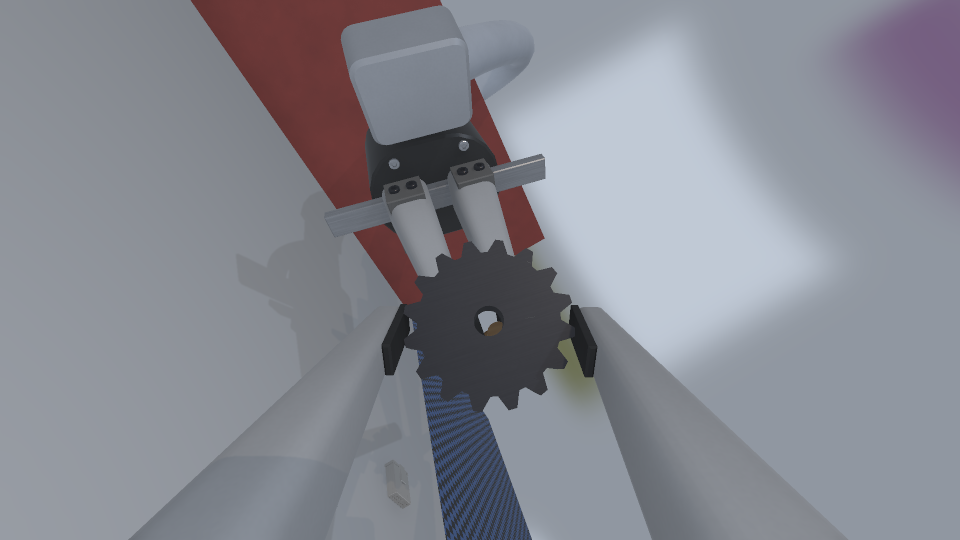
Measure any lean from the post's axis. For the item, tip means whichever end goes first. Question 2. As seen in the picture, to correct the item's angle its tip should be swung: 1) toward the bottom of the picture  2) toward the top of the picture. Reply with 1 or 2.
1

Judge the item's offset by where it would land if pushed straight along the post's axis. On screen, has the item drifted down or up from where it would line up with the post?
Up

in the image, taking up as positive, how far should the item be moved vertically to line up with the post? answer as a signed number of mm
-1.3 mm

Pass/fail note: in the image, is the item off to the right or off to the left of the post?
Off to the left
